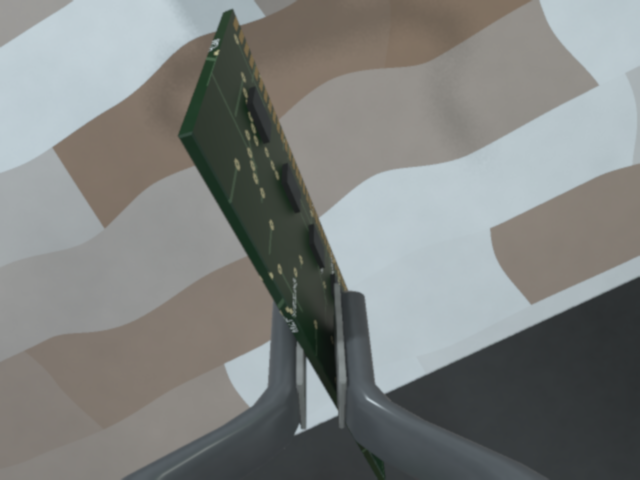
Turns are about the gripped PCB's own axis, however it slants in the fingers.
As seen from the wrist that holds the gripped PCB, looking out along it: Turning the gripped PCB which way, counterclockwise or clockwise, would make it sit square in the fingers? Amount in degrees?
clockwise, 16.1 degrees
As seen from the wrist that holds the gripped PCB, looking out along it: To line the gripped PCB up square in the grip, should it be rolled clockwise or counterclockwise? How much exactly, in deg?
clockwise, 16.1 degrees
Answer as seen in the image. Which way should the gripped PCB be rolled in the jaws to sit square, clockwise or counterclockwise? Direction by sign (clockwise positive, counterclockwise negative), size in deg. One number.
+16.1
